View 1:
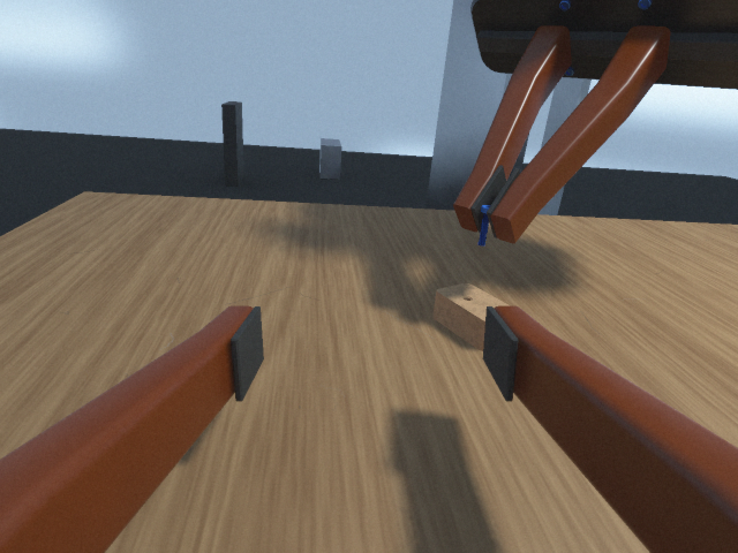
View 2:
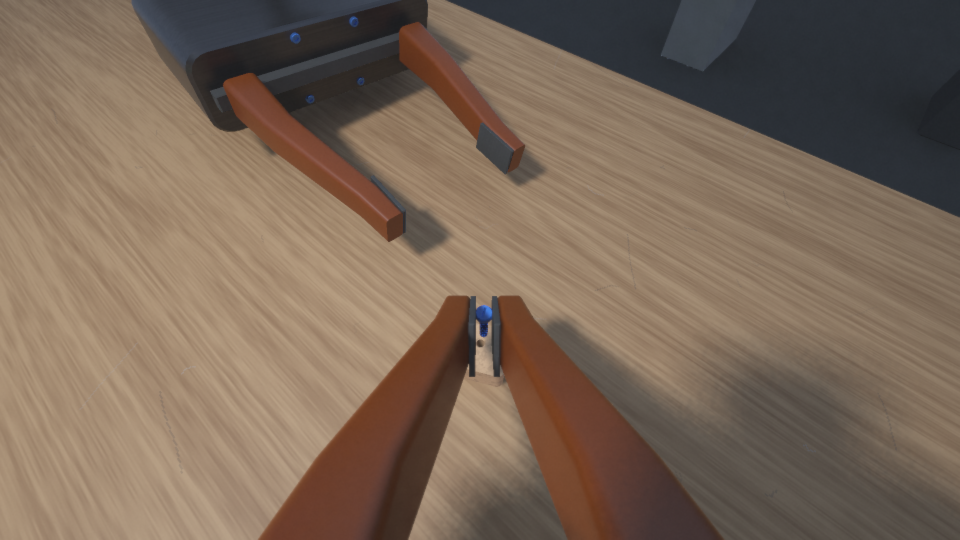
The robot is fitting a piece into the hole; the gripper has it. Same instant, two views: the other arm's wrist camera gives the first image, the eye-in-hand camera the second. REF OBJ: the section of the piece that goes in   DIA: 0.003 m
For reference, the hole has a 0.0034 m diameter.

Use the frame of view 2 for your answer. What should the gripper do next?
Shift the piece 1 mm left and 6 mm away from the camera. Then guide it straight in.

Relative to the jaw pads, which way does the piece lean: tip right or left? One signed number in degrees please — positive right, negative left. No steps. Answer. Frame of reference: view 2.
0

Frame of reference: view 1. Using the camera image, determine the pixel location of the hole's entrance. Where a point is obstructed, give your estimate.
(467, 298)

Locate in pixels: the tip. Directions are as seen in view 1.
(481, 245)

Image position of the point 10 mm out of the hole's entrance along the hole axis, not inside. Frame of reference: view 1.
(471, 276)

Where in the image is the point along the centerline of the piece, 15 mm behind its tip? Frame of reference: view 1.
(488, 210)

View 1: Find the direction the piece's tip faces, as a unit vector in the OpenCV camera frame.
[-0.08, 0.91, 0.40]

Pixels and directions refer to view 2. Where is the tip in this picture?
(483, 333)

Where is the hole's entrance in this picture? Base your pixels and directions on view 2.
(480, 342)

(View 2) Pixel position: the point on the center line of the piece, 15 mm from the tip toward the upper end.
(483, 314)

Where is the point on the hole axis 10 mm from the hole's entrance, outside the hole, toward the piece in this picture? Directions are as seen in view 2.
(480, 332)

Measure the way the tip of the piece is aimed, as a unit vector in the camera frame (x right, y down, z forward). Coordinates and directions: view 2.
[0.00, 0.55, 0.84]

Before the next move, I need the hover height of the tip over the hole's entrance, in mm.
23 mm

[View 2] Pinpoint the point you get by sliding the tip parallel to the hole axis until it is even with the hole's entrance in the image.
(483, 356)

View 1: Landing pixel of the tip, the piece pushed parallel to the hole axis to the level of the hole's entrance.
(472, 293)

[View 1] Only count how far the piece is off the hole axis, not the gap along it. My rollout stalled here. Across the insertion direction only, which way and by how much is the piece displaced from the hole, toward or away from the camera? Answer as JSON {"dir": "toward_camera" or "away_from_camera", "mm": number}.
{"dir": "away_from_camera", "mm": 6}

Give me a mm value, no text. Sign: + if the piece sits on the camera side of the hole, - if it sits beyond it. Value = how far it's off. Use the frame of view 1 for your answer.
-6
